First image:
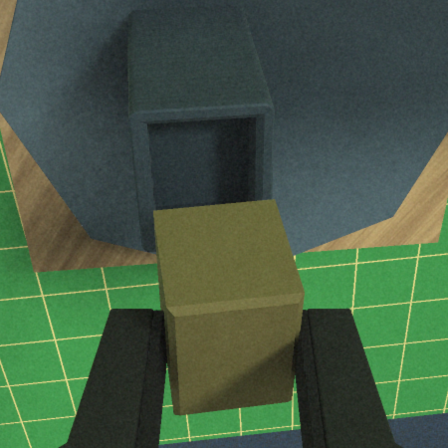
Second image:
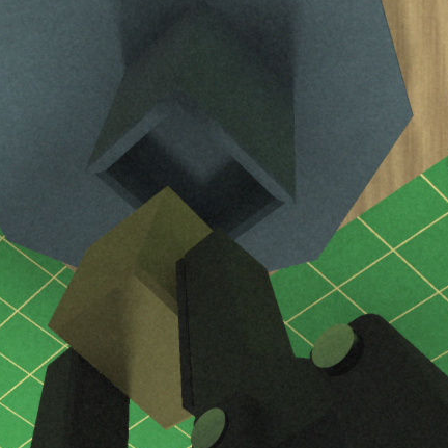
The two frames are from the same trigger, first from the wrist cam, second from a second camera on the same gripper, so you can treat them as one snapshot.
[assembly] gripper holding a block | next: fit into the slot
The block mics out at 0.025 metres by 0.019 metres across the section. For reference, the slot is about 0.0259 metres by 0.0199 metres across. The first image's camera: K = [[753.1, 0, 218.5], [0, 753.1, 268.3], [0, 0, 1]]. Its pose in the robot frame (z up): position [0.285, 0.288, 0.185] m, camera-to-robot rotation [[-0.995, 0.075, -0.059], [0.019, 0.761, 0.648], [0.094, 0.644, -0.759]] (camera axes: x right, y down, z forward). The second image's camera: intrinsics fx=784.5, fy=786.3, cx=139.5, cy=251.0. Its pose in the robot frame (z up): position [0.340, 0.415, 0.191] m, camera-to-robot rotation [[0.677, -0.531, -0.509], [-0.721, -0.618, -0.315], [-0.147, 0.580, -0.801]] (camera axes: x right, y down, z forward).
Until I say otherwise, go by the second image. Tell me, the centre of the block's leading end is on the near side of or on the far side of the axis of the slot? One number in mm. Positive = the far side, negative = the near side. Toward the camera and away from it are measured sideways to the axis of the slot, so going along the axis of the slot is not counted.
0.4

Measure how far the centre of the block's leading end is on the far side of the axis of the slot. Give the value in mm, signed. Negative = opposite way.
0.4

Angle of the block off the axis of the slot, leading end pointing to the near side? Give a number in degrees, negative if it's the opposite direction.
0

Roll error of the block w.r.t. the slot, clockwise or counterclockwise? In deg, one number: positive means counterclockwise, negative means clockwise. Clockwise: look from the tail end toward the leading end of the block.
-1

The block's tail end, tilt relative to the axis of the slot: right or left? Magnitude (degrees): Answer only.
left, 5°
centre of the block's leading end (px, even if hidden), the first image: (213, 258)
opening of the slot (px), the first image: (204, 183)
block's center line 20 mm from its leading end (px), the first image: (233, 351)
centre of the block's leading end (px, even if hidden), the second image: (181, 266)
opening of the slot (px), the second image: (189, 188)
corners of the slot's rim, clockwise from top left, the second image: (103, 174), (177, 108), (275, 202), (199, 258)
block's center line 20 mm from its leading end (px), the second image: (153, 346)
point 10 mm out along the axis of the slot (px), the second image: (183, 217)
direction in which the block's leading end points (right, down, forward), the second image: [0.24, -0.56, 0.79]
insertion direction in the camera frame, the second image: [0.15, -0.58, 0.80]
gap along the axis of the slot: 24.0 mm
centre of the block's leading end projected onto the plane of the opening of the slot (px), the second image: (194, 190)
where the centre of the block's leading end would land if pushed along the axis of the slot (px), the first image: (202, 179)
